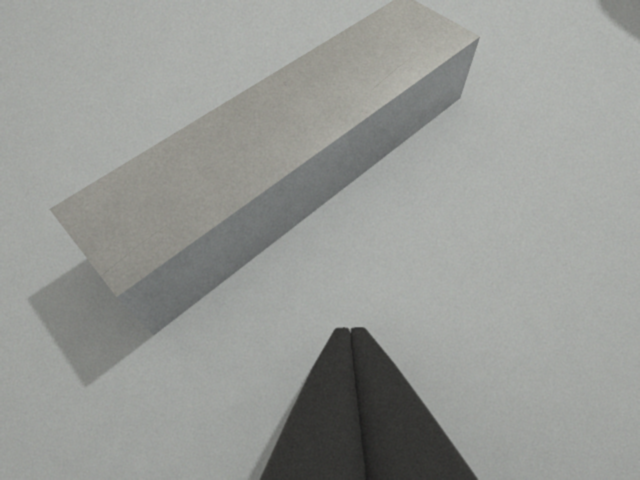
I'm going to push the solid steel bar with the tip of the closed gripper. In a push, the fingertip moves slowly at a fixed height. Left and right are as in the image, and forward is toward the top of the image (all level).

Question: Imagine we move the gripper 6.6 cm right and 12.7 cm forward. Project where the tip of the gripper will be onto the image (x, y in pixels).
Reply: (507, 23)

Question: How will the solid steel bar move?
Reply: It slides along with almost no turn.
